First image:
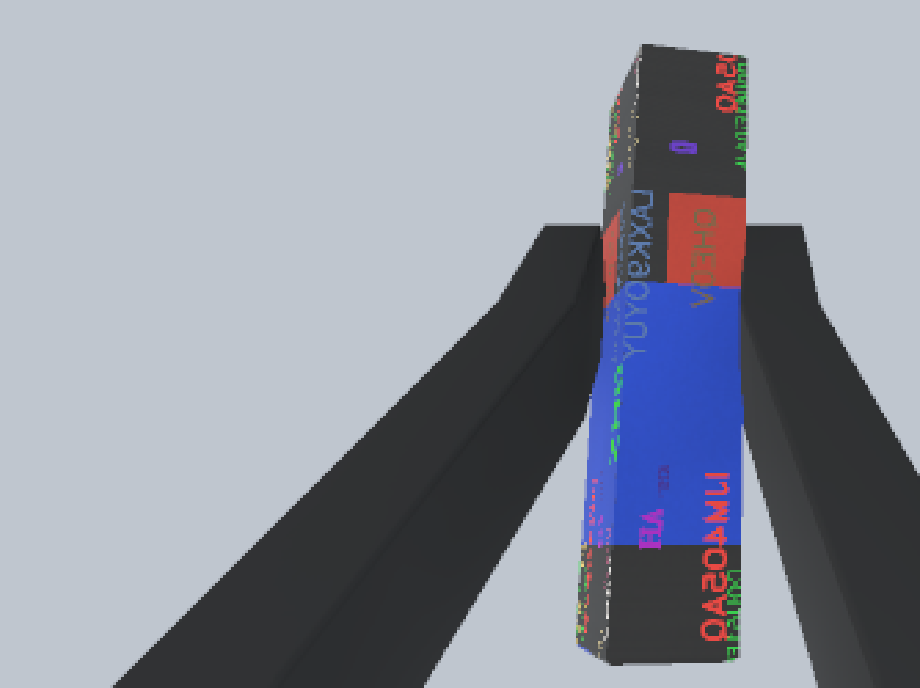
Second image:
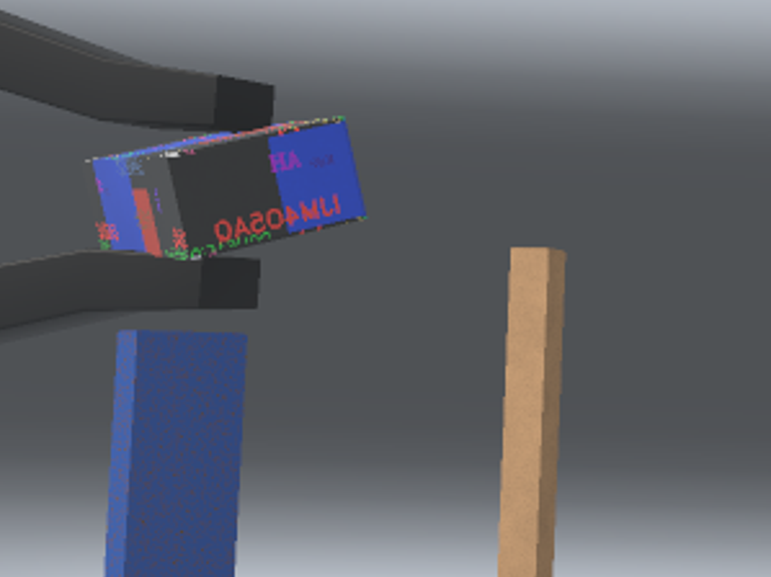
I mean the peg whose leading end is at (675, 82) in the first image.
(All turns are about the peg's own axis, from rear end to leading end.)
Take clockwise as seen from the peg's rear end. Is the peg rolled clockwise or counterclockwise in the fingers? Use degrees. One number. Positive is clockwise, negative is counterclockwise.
17
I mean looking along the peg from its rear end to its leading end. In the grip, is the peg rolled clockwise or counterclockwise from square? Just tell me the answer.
clockwise
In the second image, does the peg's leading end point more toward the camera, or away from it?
toward
